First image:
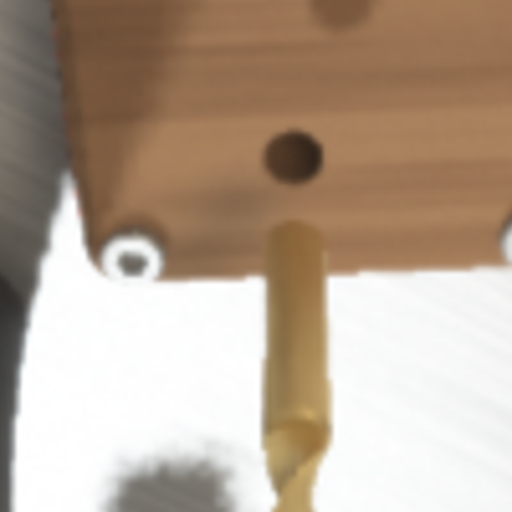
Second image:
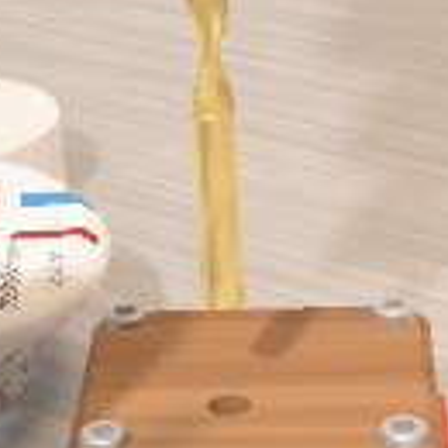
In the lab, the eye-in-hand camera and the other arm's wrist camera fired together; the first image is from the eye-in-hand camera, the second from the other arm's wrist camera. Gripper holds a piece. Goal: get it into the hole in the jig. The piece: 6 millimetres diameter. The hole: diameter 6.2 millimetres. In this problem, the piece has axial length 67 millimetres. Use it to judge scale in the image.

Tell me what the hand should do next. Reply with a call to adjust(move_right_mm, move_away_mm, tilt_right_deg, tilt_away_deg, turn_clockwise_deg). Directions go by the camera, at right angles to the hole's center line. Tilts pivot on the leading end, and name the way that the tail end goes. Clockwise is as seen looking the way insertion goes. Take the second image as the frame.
adjust(0.0, -0.1, 0, 0, 0)
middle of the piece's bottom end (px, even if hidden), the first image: (294, 243)
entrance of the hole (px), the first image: (293, 158)
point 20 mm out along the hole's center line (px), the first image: (295, 266)
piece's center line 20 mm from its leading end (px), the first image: (296, 368)
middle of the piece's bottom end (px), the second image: (223, 304)
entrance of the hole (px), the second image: (229, 404)
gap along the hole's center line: 16 mm
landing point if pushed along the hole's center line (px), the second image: (229, 404)
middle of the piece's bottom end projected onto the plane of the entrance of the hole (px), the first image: (293, 157)
